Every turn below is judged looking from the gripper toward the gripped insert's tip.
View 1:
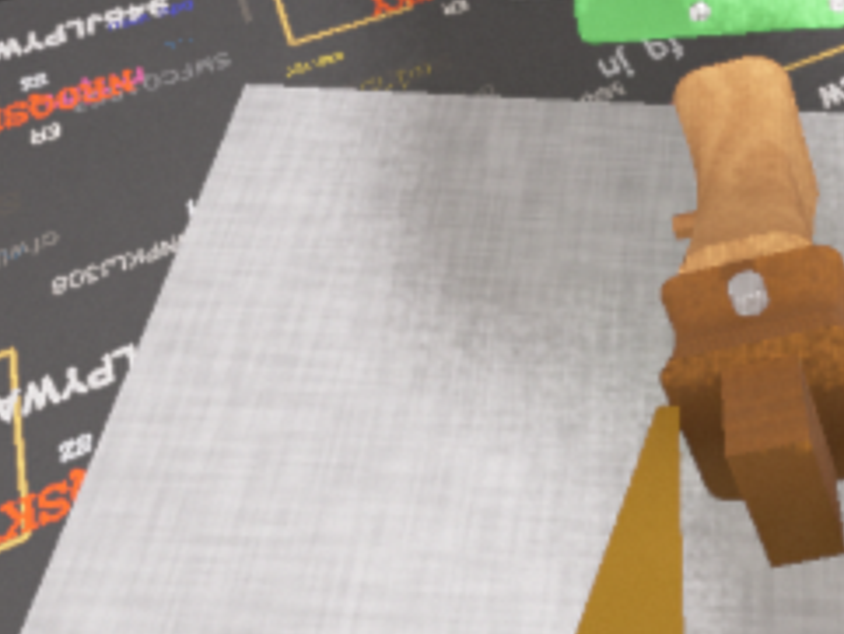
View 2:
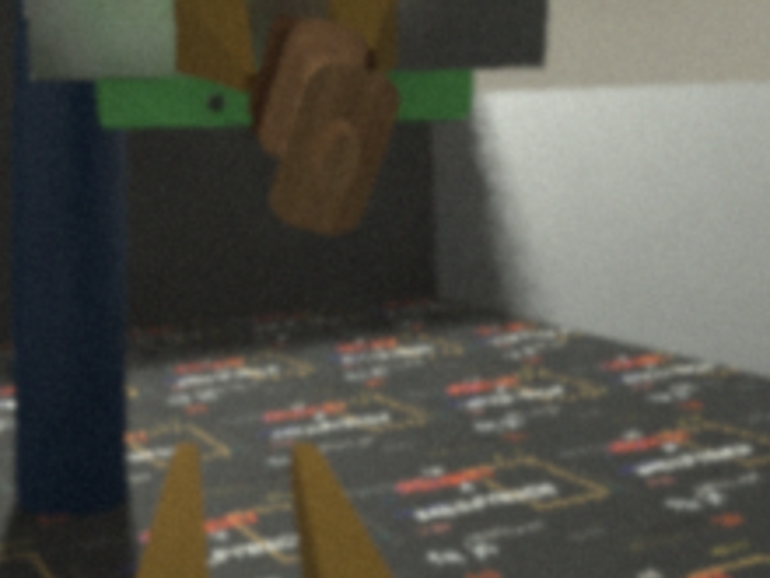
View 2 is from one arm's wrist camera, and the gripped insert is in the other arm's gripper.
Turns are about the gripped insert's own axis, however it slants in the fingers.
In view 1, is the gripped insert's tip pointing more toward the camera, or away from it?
Away

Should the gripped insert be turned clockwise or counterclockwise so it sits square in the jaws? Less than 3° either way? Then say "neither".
Clockwise
